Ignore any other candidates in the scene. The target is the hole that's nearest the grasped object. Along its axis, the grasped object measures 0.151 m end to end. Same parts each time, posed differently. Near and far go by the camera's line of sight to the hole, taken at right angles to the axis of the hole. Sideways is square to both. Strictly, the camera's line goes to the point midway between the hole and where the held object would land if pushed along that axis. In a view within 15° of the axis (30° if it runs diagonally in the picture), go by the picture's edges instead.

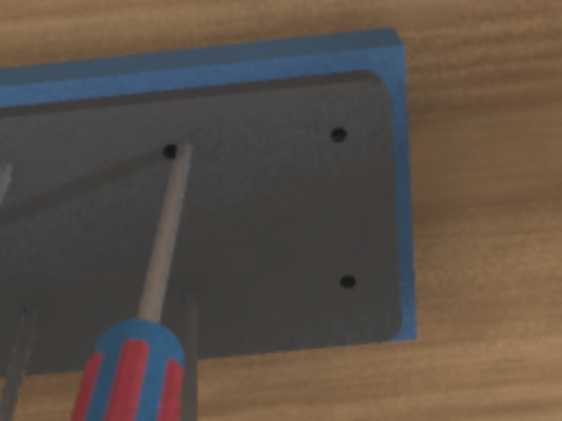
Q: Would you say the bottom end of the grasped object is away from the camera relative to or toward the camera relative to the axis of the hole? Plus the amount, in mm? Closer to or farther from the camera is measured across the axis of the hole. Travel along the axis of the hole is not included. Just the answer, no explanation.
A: 1.9 mm toward

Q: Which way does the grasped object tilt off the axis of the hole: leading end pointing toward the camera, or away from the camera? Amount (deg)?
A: 1° toward

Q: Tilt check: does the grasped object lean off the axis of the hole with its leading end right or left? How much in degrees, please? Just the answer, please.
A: 4° right

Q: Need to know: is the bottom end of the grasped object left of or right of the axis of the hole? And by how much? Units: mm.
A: 3.0 mm right
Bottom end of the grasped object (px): [184, 148]

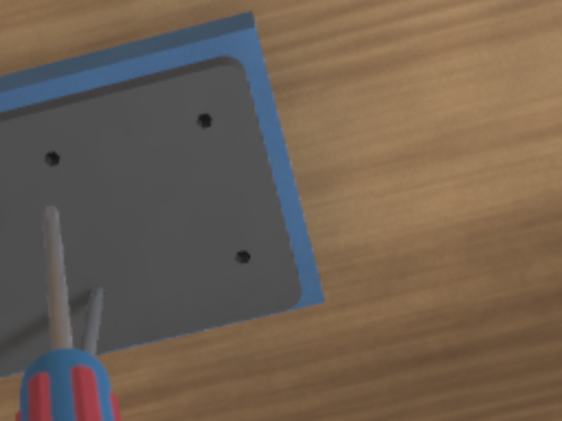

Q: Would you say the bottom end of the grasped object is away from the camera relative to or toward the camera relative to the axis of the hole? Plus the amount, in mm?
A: 4.7 mm away

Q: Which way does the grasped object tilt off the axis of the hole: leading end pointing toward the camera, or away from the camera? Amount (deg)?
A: 8° away

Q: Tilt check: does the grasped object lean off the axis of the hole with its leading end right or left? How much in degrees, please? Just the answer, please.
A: 6° left

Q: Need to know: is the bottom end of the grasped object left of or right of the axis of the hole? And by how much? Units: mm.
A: 3.0 mm right
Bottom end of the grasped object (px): [50, 212]

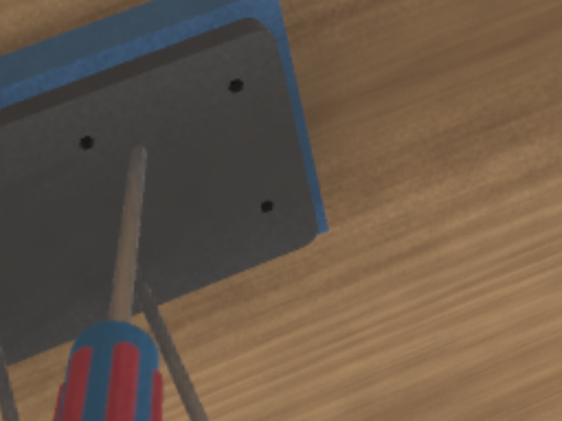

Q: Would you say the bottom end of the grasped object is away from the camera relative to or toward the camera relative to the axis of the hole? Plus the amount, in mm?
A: 0.0 mm

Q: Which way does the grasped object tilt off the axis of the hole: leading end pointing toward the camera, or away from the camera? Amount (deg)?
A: 16° away

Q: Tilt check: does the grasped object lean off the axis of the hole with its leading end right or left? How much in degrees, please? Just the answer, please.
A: 13° right

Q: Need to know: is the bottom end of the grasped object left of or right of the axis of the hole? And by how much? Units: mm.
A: 9.8 mm right
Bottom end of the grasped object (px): [139, 152]

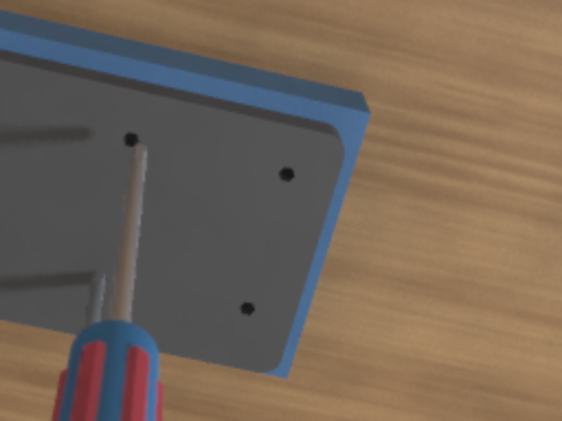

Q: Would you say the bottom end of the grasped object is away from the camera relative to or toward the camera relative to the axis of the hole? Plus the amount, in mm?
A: 2.4 mm toward

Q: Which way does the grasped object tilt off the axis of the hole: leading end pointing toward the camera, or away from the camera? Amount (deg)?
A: 0°

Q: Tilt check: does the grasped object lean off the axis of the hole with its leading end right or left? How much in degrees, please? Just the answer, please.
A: 0°

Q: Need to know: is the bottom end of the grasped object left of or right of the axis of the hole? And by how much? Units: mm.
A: 2.2 mm right
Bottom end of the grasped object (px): [139, 150]

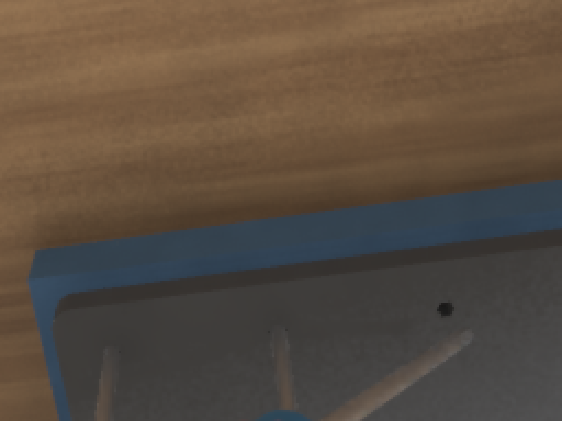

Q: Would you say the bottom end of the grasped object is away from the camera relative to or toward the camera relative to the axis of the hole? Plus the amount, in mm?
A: 1.2 mm away

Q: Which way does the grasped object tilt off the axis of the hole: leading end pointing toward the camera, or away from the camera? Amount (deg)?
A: 28° away

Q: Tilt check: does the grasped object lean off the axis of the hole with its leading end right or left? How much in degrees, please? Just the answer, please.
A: 21° right

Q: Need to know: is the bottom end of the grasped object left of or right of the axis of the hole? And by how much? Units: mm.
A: 1.9 mm right
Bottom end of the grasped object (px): [466, 335]

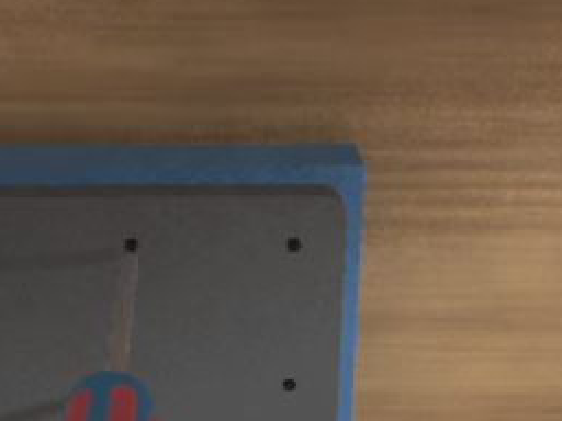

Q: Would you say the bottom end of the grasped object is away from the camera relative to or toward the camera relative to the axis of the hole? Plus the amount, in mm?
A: 1.4 mm away

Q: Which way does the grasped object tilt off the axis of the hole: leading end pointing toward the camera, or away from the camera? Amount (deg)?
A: 9° away

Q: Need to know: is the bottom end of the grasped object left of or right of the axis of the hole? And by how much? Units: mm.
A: 0.2 mm right
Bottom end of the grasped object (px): [130, 259]

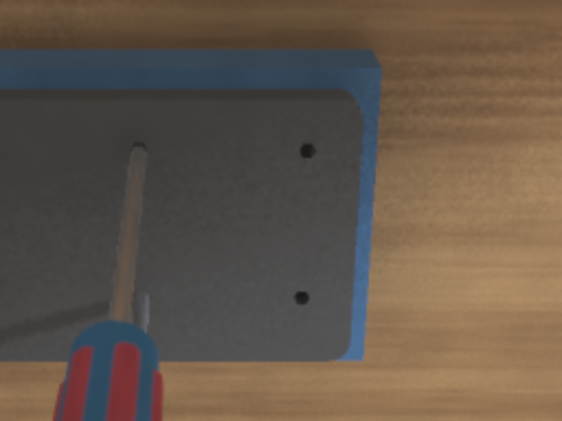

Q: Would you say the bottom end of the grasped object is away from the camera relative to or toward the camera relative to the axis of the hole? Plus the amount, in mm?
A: 0.0 mm

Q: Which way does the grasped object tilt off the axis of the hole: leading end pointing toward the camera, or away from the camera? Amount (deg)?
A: 0°

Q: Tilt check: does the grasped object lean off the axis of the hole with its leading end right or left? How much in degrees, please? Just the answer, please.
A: 0°

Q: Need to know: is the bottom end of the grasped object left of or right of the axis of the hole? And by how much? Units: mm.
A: 0.0 mm
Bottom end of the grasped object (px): [138, 152]

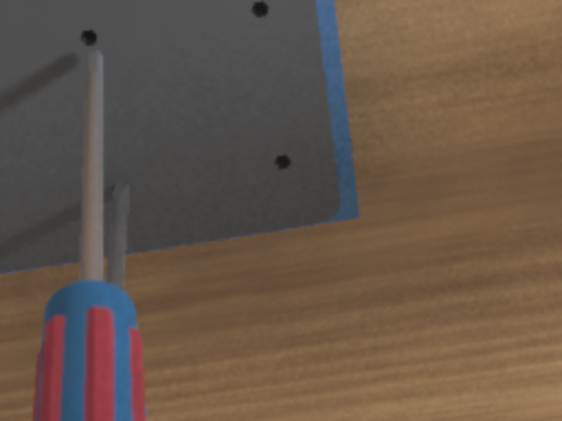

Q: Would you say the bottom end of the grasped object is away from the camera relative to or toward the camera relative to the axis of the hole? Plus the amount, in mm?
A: 2.1 mm away

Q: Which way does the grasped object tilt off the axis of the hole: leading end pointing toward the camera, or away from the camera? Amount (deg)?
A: 6° toward

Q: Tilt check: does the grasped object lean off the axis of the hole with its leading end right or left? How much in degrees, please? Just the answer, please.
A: 4° left

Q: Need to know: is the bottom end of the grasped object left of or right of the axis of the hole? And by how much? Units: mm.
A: 2.0 mm right
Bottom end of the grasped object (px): [94, 57]
